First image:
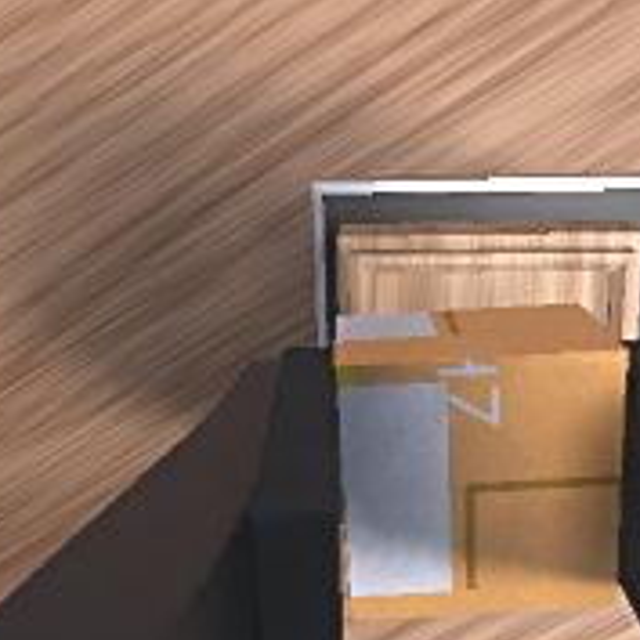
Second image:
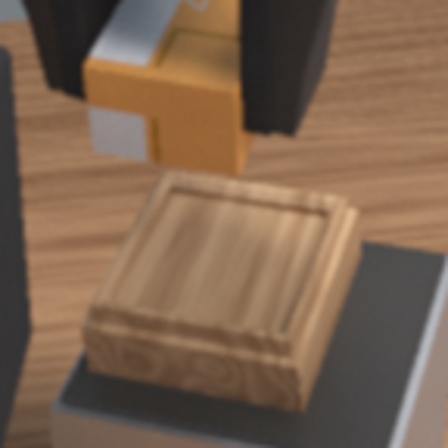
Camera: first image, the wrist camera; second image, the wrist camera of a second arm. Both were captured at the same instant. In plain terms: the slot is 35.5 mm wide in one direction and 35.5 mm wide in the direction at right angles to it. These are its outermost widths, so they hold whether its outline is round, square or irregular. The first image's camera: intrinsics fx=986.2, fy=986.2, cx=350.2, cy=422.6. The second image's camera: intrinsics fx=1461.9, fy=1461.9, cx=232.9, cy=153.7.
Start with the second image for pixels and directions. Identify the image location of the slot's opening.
[221, 249]

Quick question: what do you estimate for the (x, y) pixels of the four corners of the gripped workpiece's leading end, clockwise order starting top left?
[141, 61], [277, 83], [237, 178], [93, 152]

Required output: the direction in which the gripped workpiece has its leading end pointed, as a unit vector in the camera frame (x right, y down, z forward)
[0.02, 0.74, 0.67]

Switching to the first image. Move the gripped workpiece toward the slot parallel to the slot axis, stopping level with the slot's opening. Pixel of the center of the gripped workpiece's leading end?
[450, 357]

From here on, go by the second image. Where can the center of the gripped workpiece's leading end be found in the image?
[187, 117]

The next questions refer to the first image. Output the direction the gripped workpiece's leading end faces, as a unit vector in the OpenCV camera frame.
[-0.01, -0.34, 0.94]

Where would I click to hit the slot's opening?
[488, 390]

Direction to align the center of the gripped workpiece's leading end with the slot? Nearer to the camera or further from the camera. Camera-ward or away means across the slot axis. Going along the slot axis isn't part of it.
further

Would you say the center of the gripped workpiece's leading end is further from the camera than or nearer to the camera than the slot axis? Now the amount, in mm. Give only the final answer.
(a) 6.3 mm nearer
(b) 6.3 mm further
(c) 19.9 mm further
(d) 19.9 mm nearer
a

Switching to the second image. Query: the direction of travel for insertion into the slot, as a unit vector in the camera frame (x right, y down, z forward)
[0.09, 0.76, 0.65]

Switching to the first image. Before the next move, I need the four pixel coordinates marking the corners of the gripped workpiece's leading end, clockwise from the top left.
[335, 316], [578, 302], [573, 522], [349, 535]

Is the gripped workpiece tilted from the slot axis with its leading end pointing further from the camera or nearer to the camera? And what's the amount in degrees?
nearer, 1°

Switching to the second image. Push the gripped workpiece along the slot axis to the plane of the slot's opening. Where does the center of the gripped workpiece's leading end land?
[202, 227]

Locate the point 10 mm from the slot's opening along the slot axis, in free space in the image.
[216, 213]

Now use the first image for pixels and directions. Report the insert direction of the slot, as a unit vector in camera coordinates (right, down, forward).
[0.06, -0.33, 0.94]

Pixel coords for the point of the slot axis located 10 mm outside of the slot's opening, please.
[493, 412]

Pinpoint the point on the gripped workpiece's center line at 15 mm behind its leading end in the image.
[475, 471]

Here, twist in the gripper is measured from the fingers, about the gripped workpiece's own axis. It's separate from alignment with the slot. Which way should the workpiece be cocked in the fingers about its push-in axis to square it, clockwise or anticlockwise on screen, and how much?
clockwise, 2°

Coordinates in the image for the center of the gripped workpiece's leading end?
[459, 423]

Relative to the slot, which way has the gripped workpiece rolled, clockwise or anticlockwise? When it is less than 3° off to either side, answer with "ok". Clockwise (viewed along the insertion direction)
ok

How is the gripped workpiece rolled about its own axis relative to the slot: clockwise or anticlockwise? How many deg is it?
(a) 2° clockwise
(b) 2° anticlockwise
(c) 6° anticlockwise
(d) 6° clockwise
b

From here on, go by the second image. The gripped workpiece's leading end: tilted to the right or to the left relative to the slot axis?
left
